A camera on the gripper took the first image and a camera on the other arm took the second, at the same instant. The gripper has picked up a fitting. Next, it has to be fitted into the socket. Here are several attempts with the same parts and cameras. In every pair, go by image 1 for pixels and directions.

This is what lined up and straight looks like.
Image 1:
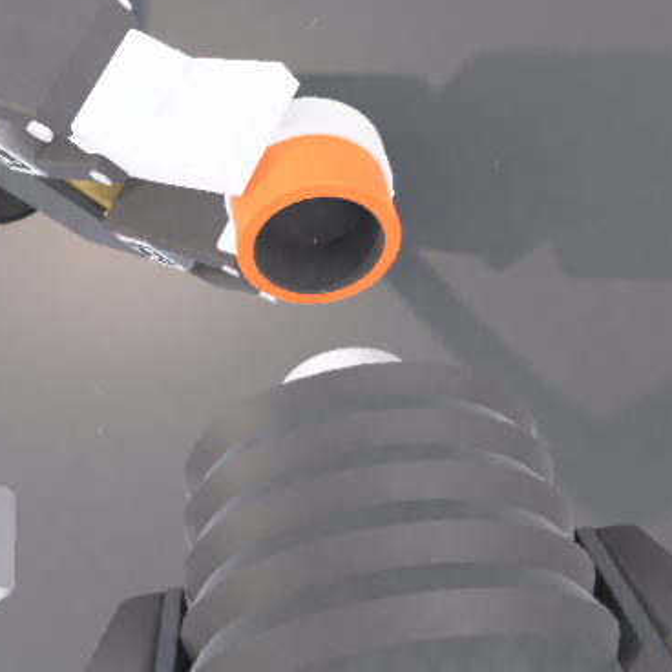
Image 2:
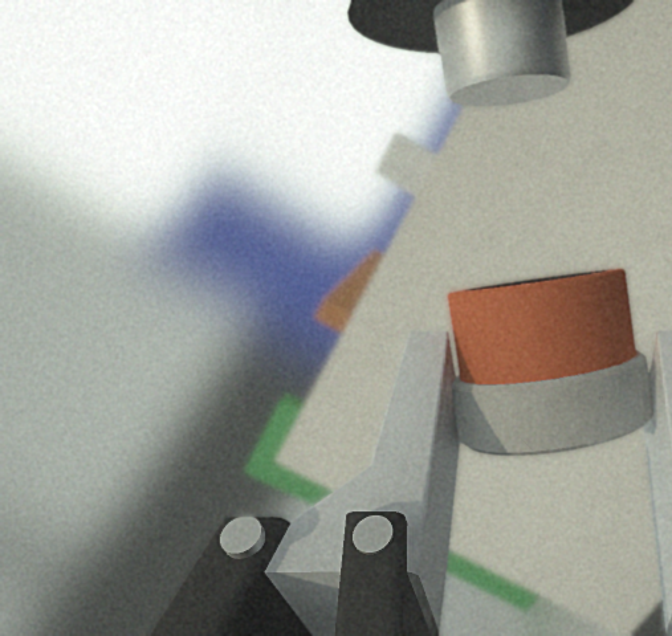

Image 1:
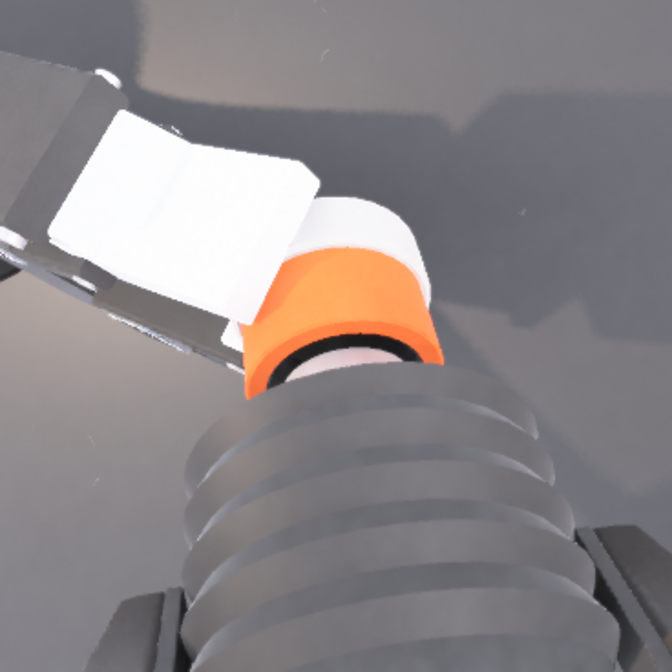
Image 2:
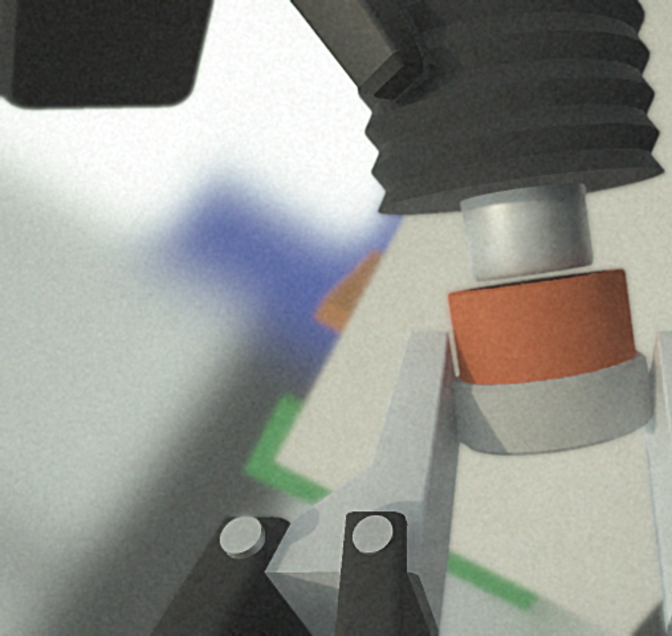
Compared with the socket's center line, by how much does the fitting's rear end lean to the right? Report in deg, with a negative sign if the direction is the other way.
0

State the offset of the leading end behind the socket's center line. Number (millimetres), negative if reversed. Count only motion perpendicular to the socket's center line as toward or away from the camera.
-0.3
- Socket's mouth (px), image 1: [346, 385]
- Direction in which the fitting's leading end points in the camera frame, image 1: [-0.10, -0.66, 0.74]

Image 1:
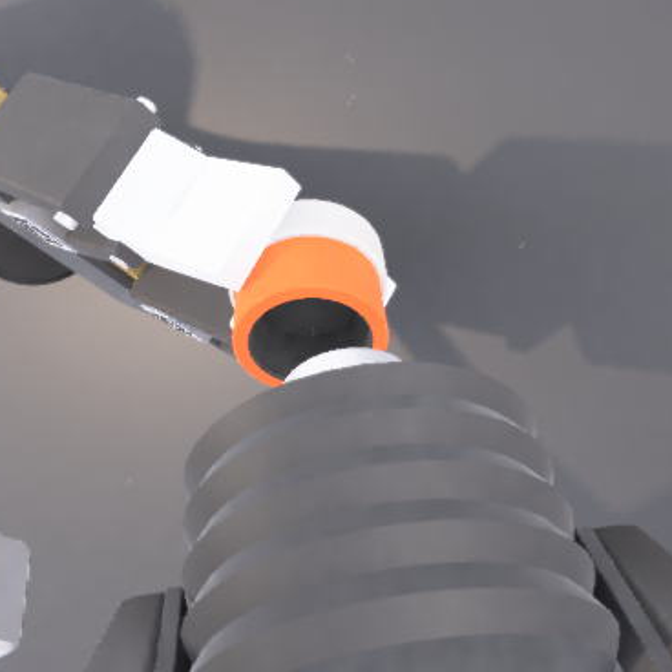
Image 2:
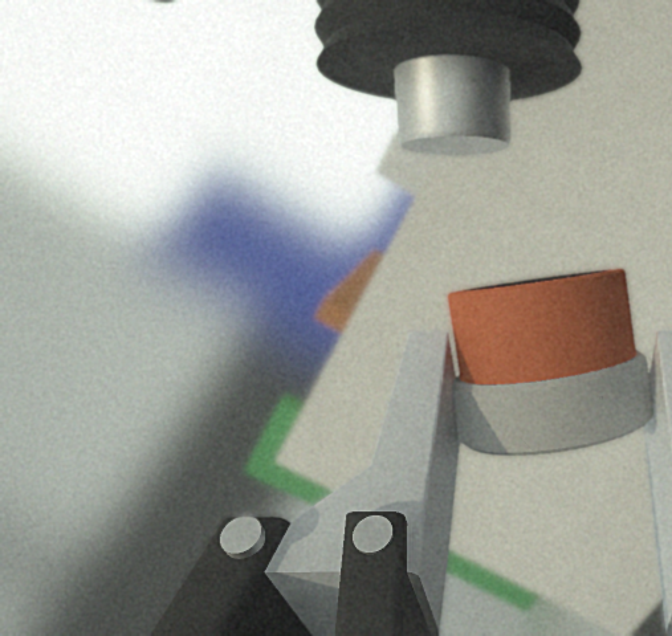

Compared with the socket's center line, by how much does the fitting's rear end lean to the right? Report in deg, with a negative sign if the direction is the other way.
5

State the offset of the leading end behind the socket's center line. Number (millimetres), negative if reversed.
-16.1
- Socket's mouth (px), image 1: [310, 343]
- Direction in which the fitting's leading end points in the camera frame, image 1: [-0.11, -0.67, 0.74]

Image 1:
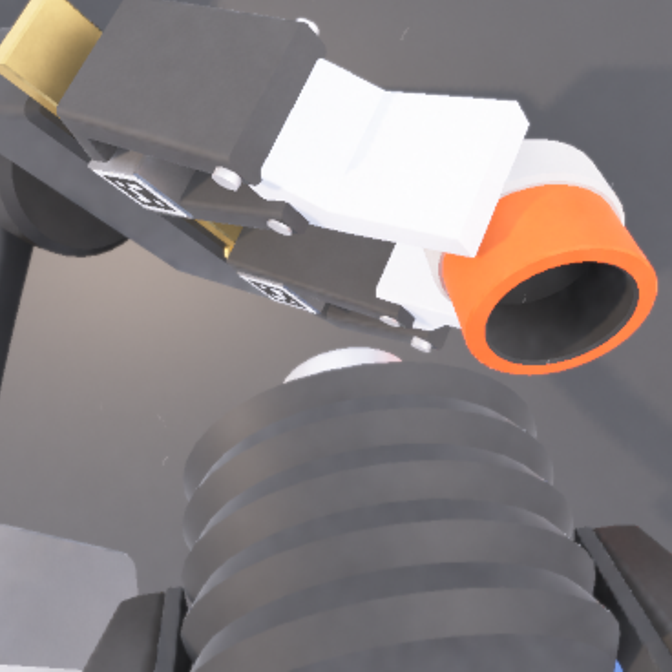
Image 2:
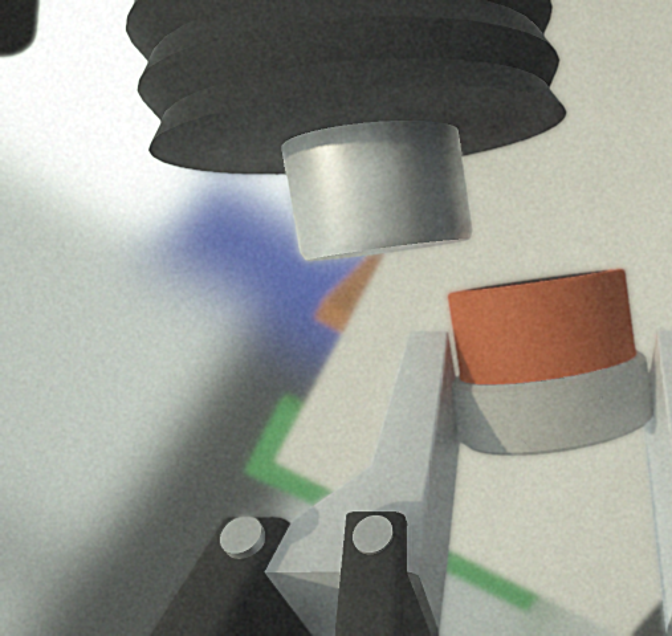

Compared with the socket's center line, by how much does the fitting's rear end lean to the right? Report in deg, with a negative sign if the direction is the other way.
0
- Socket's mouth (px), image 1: [561, 317]
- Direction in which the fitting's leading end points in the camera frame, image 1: [-0.11, -0.67, 0.74]

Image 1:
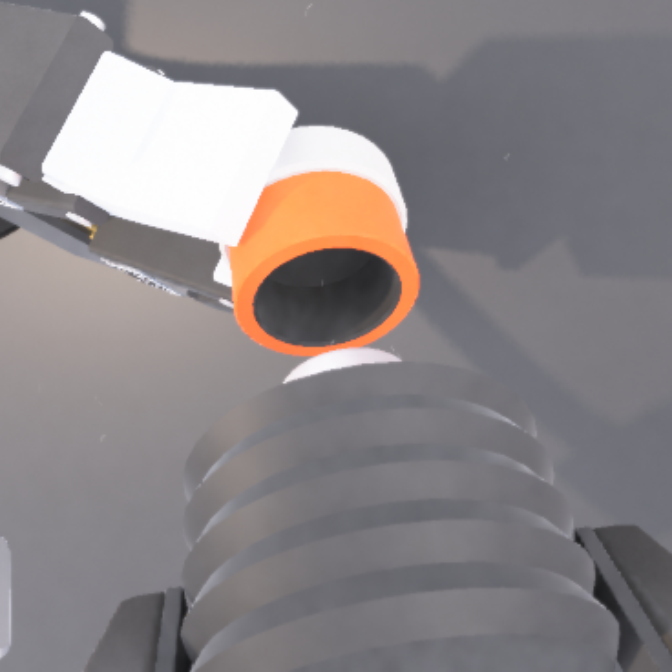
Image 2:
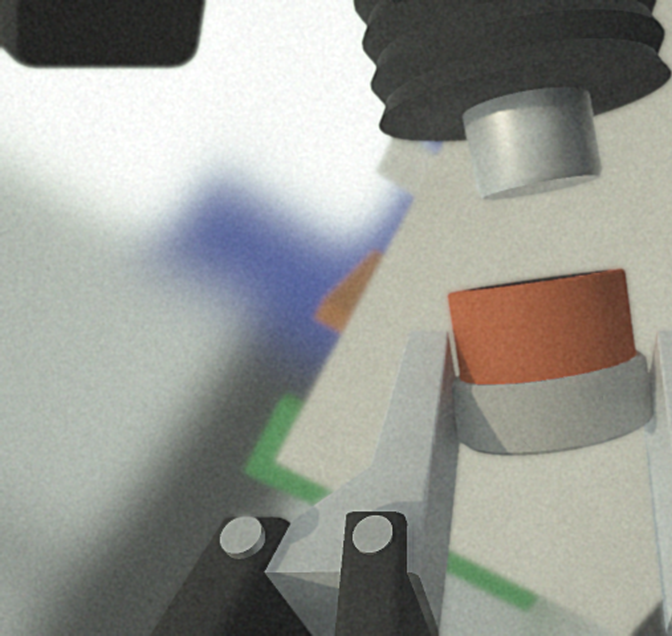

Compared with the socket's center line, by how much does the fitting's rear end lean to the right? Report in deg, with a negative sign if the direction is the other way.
-1

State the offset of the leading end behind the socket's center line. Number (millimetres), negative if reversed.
3.2
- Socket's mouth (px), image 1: [327, 300]
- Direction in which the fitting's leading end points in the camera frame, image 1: [-0.11, -0.67, 0.74]
